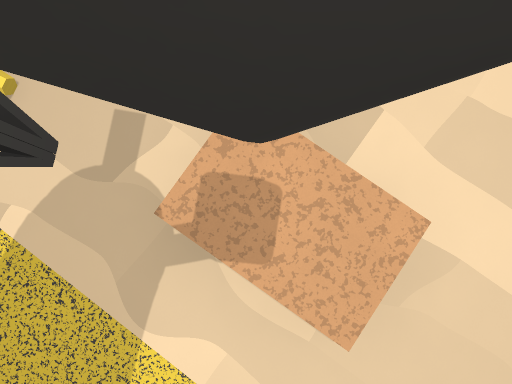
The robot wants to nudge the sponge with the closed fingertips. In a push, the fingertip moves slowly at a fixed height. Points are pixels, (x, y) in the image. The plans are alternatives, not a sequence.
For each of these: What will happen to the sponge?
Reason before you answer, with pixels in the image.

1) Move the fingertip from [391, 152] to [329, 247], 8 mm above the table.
Center of mass: [289, 218]
Looking along the push, its line passes 25 mm left of the center of mass.
Pushing on the left turns it clockwise.
Answer: It slides, and turns clockwise by about 30° (seen from above).

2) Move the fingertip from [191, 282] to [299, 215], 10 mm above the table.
Center of mass: [289, 218]
Looking along the push, its line passes 1 mm right of the center of mass.
That leaves almost no lever to turn it.
Answer: It slides along with almost no turn.

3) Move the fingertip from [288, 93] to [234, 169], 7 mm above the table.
Center of mass: [289, 218]
Looking along the push, its line passes 37 mm right of the center of mass.
Pushing on the right turns it counterclockwise.
Answer: It slides, and turns counterclockwise by about 25° (seen from above).

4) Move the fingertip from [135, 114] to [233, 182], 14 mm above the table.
Center of mass: [289, 218]
Looking along the push, its line passes 1 mm right of the center of mass.
That leaves almost no lever to turn it.
Answer: It slides along with almost no turn.

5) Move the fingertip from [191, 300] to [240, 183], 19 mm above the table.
Center of mass: [289, 218]
Looking along the push, its line passes 28 mm left of the center of mass.
Pushing on the left turns it clockwise.
Answer: It slides, and turns clockwise by about 30° (seen from above).
